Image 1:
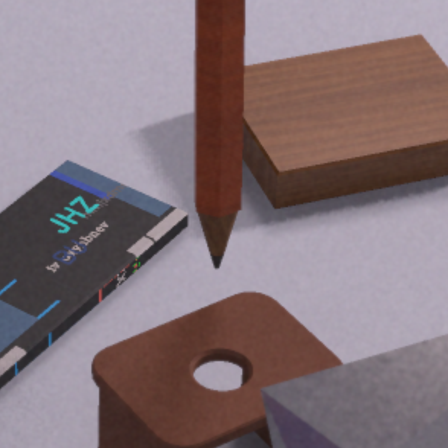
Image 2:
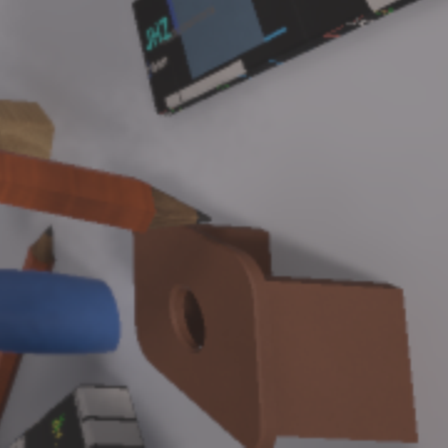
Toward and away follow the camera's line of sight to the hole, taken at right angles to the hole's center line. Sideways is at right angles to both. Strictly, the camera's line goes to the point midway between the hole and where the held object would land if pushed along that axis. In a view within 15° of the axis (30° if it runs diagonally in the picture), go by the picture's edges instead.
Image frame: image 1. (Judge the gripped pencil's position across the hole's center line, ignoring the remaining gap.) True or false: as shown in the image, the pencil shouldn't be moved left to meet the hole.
True

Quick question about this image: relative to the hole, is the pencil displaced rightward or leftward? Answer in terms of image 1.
It's displaced leftward.

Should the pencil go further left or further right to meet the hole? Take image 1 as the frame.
right

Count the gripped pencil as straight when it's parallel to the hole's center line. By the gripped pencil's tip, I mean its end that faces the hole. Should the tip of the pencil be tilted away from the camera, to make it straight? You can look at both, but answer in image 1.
Yes

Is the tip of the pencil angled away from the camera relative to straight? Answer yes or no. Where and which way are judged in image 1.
no

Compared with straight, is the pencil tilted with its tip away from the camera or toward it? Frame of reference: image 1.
It's tilted with its tip toward the camera.

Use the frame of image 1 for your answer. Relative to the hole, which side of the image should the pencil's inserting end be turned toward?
Left

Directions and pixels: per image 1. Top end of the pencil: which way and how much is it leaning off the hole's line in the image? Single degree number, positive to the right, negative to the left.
-2.9°

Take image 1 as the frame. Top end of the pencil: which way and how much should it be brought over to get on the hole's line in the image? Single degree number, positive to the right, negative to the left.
2.9°

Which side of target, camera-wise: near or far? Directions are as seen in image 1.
Far.
